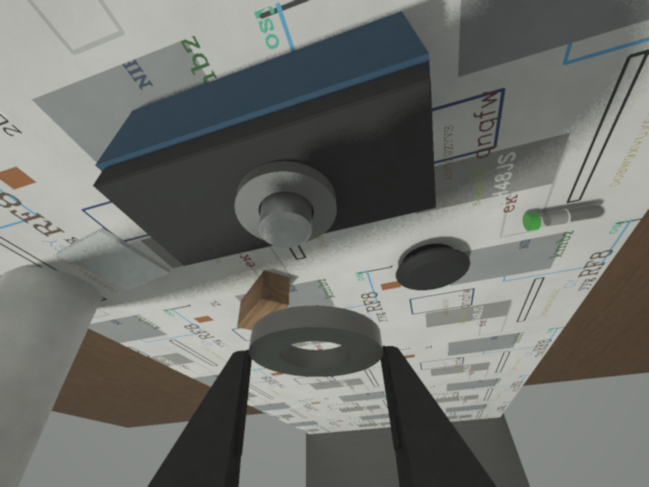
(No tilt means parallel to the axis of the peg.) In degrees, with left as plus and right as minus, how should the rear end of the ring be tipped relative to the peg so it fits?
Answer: -2.2°
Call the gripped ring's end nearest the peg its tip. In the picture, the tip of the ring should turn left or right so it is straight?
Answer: left
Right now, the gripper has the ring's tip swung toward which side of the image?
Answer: Right
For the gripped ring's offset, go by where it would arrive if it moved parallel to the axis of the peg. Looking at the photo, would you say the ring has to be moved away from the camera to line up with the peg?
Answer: No
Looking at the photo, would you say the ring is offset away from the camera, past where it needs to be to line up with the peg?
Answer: Yes
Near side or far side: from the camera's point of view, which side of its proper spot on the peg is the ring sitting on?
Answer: Far side
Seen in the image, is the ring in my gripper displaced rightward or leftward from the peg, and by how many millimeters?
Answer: Rightward, 11.8 mm
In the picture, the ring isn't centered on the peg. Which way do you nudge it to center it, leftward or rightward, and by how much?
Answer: Leftward, 11.8 mm
